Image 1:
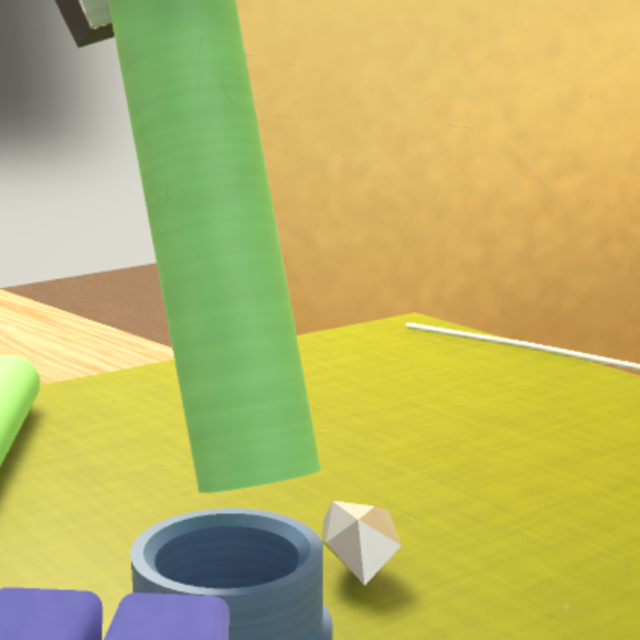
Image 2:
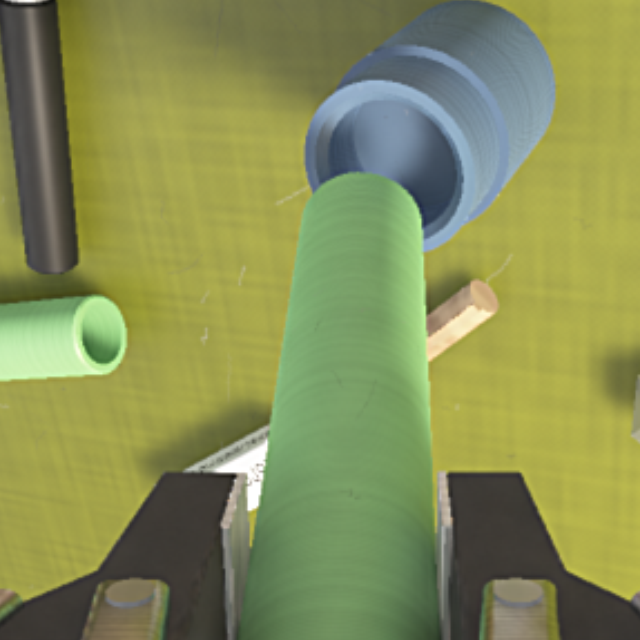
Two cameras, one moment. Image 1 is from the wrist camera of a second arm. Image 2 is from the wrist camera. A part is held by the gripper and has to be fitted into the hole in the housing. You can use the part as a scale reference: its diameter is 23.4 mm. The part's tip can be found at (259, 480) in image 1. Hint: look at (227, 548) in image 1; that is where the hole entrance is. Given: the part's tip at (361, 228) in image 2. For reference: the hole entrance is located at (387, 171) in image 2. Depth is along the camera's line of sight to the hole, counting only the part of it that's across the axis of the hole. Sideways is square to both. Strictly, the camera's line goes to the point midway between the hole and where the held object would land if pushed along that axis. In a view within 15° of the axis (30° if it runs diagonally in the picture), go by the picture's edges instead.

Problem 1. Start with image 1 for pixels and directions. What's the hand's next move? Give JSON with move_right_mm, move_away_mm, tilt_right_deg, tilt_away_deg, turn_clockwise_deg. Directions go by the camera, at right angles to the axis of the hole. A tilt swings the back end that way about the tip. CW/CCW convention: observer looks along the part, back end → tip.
{"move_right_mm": -6.5, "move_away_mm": -2.8, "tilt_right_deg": 9, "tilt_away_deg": -19, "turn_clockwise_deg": 0}
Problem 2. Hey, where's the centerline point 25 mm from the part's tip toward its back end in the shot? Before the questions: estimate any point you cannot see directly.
(236, 350)
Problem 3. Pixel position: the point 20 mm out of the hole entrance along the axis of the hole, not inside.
(224, 450)
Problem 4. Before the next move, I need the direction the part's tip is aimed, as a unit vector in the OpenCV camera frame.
[0.18, 0.98, 0.03]
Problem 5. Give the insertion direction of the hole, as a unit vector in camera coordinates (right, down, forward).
[0.01, 0.94, 0.35]
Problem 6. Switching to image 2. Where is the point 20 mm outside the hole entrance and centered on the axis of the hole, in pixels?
(348, 210)
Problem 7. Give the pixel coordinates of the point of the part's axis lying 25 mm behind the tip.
(358, 291)
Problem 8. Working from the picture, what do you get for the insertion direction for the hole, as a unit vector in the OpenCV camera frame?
[0.36, -0.51, 0.78]
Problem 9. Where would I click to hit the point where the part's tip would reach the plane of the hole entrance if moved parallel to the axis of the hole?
(385, 203)
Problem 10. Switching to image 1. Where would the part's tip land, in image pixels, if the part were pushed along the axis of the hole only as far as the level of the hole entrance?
(260, 540)
